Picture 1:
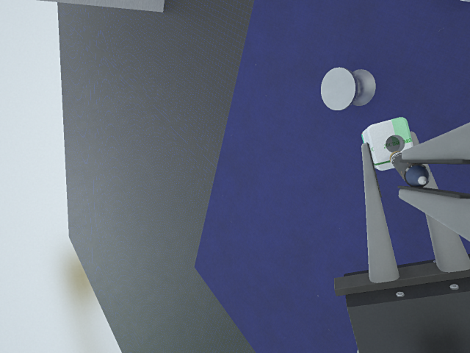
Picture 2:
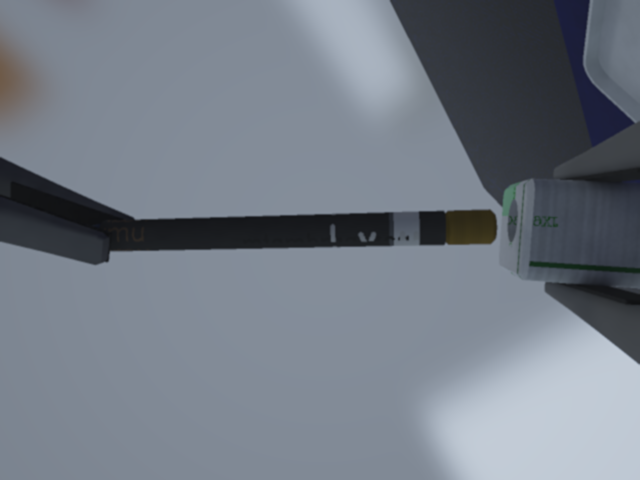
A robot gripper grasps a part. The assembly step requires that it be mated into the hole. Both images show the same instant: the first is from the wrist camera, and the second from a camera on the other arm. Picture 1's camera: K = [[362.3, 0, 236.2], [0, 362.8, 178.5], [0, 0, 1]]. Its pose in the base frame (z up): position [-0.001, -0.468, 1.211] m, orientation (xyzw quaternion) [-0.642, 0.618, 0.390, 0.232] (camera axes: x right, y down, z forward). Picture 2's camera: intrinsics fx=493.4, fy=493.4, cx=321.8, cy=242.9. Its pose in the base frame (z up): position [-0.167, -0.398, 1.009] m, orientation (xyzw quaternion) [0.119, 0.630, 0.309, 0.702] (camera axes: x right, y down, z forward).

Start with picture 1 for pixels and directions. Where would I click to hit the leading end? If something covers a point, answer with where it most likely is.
[396, 158]
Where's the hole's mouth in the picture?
[395, 143]
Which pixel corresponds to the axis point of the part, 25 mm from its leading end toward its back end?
[400, 160]
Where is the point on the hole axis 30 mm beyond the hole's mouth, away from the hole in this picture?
[402, 142]
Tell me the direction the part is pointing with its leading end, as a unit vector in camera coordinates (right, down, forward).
[0.34, -0.12, 0.93]
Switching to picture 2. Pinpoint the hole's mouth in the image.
[512, 220]
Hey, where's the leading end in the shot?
[494, 226]
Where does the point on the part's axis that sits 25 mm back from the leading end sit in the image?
[394, 229]
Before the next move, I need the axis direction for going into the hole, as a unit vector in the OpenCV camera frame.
[0.99, 0.06, -0.16]
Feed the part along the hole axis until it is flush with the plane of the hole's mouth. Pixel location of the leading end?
[519, 228]
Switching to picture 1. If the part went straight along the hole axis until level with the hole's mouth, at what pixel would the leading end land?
[395, 157]
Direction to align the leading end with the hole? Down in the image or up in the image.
Up
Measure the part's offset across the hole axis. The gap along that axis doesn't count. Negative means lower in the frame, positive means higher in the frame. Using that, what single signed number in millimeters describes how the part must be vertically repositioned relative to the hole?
+9 mm
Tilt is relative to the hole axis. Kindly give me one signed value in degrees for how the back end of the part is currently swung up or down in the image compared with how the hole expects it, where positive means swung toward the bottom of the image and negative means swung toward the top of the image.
+2.5°
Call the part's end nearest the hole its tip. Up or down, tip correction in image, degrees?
Down 2.5°
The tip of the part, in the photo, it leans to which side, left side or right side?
right
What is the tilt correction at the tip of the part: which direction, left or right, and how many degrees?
Left, 4.1°
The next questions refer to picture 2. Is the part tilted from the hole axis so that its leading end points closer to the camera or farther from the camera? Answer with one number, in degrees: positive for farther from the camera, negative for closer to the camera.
1.4
